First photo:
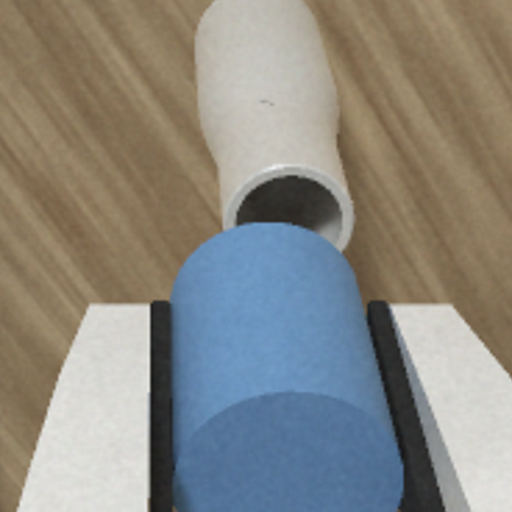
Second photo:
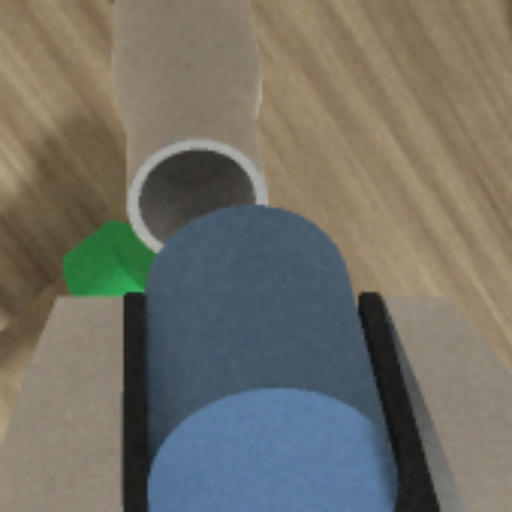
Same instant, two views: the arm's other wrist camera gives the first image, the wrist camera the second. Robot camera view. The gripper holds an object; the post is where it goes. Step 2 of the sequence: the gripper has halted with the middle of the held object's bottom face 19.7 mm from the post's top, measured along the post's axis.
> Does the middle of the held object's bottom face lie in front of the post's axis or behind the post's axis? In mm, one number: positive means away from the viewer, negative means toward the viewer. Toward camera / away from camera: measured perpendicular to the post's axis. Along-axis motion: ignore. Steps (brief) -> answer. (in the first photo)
The first photo: leading end at (264, 304), post at (288, 224)
The second photo: leading end at (247, 294), post at (197, 202)
Let g be the gap along the axis, d the offset away from the first photo's camera, and s the offset to the right in the first photo
s ≈ -4.2 mm
In the first photo it looks 8.1 mm out along the axis: 0.47 g + 0.88 d + 0.02 s = 8.1
In the second photo it looks 9.7 mm out along the axis: 0.46 g - 0.89 d + 0.07 s = 9.7
Solving: g = 19.5 mm, d = -1.1 mm
Answer: -1.1
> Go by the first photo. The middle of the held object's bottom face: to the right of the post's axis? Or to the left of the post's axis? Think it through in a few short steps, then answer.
Leading end at (264, 304), post at (288, 224)
Gap along the axis ≈ 19.7 mm
Pushed straight on, it lands at (253, 221)
Its miss has a component of 34.4 px to the left
Scale that way ≈ 8.29 px/mm
Offset = 34.4 / 8.29 = 4.1 mm
Answer: left
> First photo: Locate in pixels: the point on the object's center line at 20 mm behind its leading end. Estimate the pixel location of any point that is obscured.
(278, 410)
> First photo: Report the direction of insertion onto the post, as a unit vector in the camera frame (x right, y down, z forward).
[0.00, -0.51, 0.86]
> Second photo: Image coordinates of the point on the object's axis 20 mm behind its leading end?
(261, 409)
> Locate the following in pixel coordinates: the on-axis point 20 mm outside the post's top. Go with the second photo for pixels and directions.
(204, 293)
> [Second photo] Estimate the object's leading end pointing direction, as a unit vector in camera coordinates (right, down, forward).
[0.00, -0.51, 0.86]
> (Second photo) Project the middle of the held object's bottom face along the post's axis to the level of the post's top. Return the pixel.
(235, 205)
